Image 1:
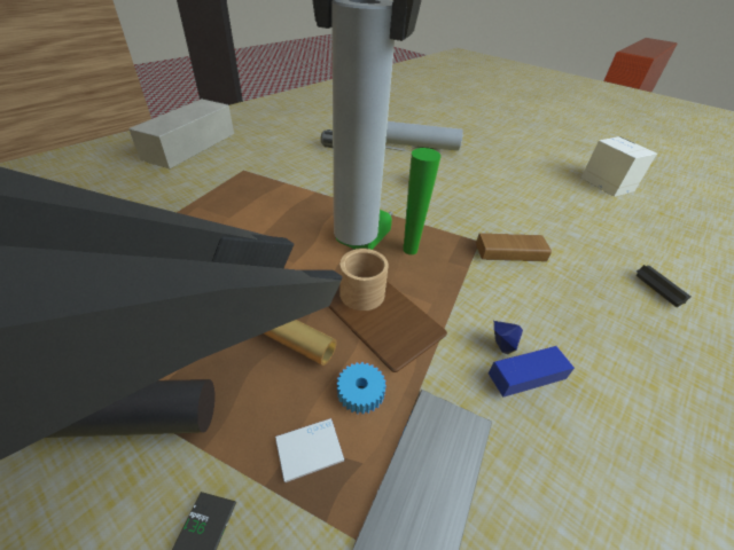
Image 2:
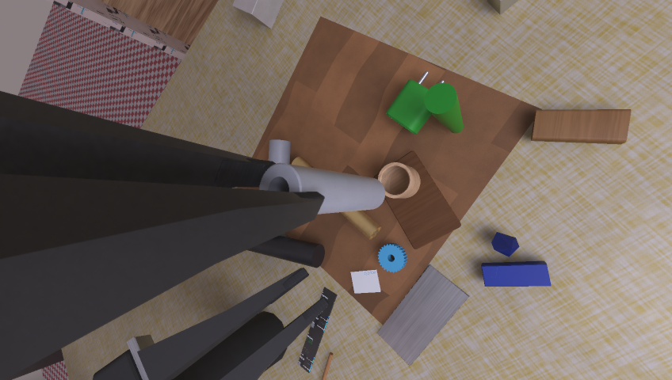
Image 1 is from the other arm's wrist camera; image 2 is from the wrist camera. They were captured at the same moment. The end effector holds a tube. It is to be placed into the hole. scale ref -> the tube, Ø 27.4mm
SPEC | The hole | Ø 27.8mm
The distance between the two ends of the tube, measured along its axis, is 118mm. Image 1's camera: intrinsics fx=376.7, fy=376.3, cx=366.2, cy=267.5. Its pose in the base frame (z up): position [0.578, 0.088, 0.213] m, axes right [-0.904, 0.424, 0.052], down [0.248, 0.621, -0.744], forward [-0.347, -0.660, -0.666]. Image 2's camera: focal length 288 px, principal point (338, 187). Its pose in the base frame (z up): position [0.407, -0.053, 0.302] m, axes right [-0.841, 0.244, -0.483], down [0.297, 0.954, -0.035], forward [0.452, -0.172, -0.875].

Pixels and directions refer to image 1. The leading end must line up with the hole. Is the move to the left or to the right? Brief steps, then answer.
Leading end at (355, 231), hole at (364, 263)
Gap along the axis ≈ 39.1 mm
Pushed straight in, it lands at (353, 277)
Its miss has a component of 9.7 px to the left
Scale that way ≈ 1.42 px/mm
Offset = 9.7 / 1.42 = 6.8 mm
Final answer: right

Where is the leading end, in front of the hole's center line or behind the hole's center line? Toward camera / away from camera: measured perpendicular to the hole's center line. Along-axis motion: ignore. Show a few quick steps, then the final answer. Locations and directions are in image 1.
Image 1: leading end at (355, 231), hole at (364, 263)
Image 2: leading end at (369, 193), hole at (394, 180)
Let g be the gap along the axis, d the offset away from image 1's camera, and s the offset to the right in image 1
s ≈ -6.8 mm
In image 1 it looks 19.7 mm out along the axis: 0.75 g + 0.66 d + 0.01 s = 19.7
In image 2 it looks 14.9 mm across the axis (down is positive): -1.0 d - 0.02 s = 14.9
Solving: g = 39.3 mm, d = -14.8 mm
Final answer: in front
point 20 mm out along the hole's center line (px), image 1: (365, 241)
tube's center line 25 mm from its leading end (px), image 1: (357, 196)
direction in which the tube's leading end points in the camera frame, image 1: [-0.05, 0.74, 0.67]
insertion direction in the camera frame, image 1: [-0.05, 0.74, 0.67]
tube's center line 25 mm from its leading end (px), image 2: (357, 193)
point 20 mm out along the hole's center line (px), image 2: (387, 179)
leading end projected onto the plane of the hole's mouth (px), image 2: (385, 194)

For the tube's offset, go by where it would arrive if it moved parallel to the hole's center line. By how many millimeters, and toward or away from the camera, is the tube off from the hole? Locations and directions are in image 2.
7.7 mm away from the camera.

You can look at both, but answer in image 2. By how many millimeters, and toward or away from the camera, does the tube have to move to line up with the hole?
7.7 mm toward the camera.
